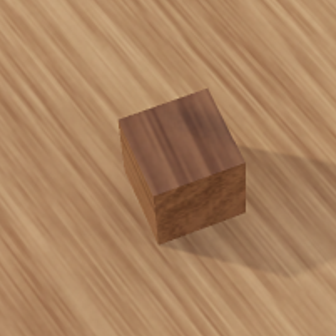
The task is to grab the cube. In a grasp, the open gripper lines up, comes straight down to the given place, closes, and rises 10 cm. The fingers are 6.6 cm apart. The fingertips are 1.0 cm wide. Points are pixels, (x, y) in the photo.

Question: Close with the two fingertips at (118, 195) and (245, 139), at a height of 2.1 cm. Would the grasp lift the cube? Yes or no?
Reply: Yes
